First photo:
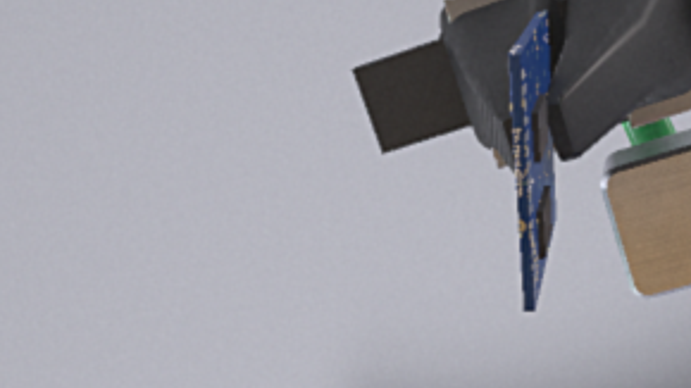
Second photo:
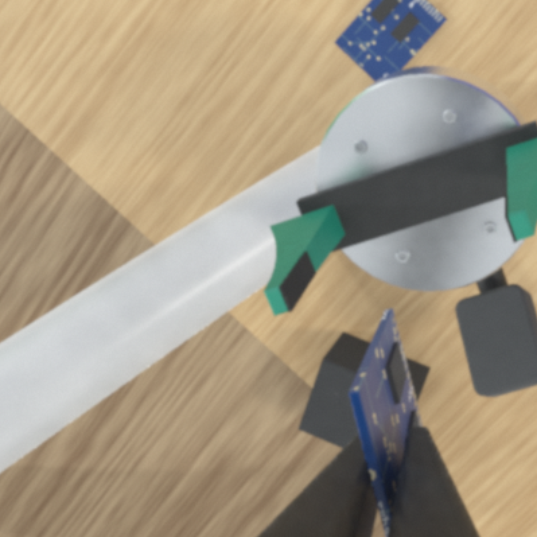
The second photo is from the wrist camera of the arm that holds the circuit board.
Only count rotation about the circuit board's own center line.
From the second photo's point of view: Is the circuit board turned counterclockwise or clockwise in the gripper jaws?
Counterclockwise
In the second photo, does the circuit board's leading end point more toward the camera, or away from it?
Away
